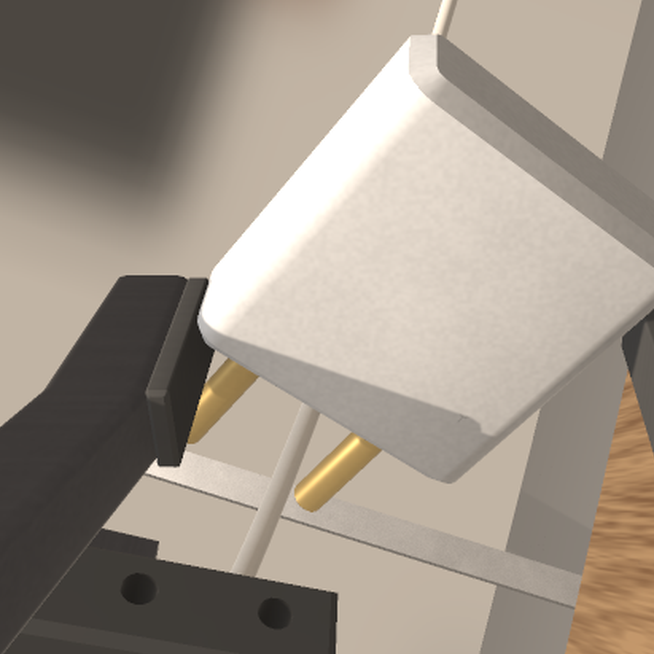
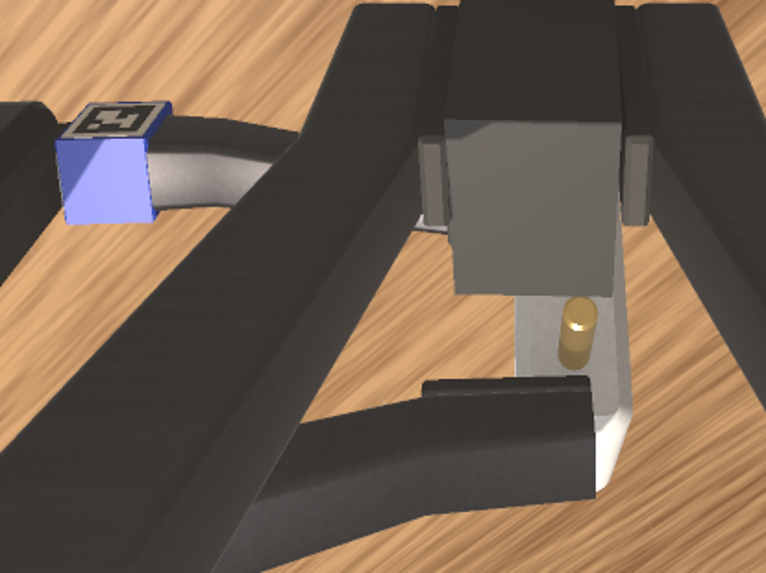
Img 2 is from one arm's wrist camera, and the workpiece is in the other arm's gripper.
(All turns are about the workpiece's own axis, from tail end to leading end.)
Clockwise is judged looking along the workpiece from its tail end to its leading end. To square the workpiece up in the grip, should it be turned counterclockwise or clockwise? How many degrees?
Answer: counterclockwise, 1°

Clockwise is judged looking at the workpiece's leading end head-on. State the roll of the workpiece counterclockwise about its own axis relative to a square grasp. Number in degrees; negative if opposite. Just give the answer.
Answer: 1
